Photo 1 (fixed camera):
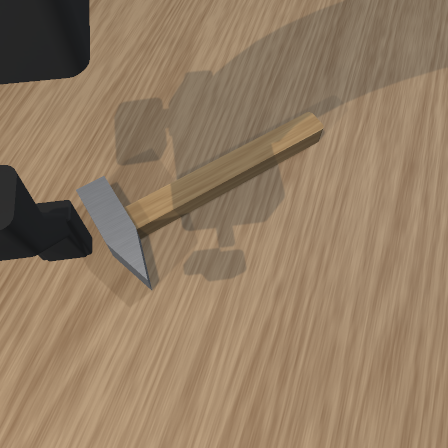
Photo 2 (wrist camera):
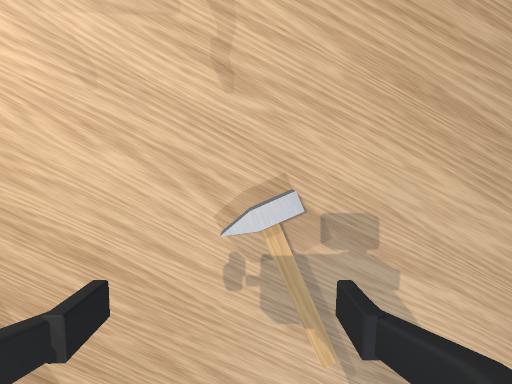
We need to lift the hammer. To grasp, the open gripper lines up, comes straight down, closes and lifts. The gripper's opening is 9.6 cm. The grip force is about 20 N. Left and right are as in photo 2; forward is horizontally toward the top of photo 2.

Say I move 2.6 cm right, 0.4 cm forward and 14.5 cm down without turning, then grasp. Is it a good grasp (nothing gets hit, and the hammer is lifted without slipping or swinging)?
Yes.

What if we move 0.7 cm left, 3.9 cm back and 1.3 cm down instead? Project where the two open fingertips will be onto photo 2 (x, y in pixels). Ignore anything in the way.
[114, 361] and [310, 359]
